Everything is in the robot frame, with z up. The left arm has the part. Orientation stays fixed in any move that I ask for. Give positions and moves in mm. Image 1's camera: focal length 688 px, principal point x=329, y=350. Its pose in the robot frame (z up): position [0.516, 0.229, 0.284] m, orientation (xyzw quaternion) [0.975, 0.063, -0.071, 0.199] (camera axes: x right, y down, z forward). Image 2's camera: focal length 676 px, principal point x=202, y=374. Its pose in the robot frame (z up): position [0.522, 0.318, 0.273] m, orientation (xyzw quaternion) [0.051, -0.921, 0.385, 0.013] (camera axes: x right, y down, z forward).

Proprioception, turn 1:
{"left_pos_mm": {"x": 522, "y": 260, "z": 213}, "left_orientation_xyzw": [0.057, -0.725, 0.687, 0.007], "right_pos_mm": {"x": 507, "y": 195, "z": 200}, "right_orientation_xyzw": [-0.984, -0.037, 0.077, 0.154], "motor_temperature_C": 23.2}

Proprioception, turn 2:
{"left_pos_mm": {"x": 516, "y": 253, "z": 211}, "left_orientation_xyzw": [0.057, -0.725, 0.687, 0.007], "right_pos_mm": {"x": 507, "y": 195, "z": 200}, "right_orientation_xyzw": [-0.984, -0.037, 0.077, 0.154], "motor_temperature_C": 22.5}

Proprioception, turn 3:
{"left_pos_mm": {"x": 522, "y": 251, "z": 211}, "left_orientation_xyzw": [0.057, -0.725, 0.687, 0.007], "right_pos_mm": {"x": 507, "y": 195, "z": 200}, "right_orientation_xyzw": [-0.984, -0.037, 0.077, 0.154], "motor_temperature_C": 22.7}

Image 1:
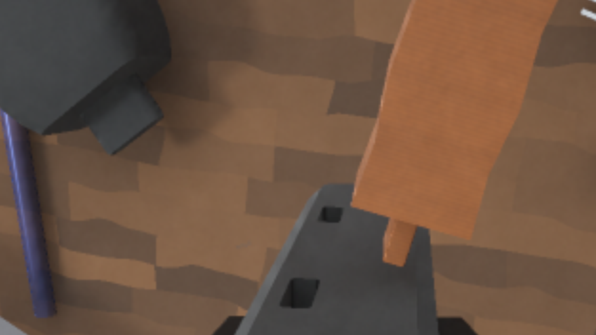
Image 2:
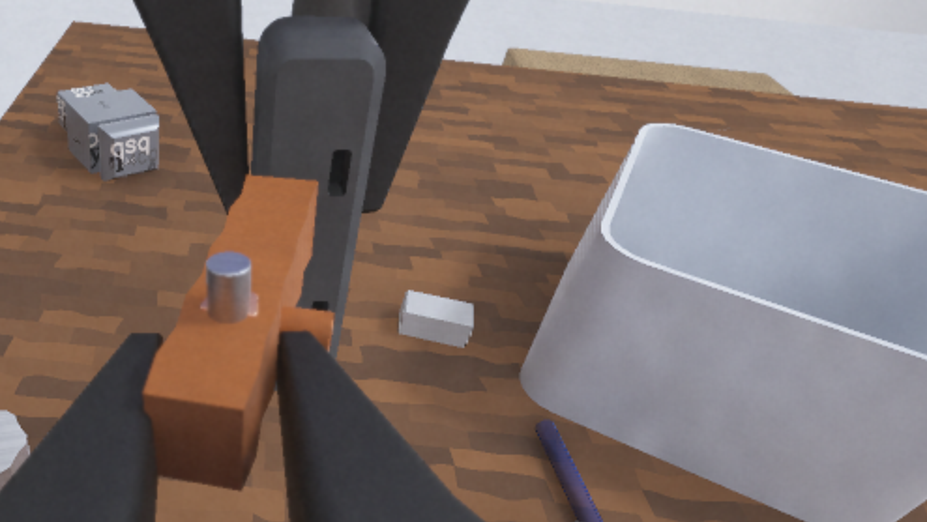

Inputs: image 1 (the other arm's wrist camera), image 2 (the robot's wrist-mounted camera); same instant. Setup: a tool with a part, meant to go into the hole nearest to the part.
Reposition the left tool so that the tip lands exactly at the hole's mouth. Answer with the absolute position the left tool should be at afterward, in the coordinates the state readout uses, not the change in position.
{"x": 513, "y": 246, "z": 215}
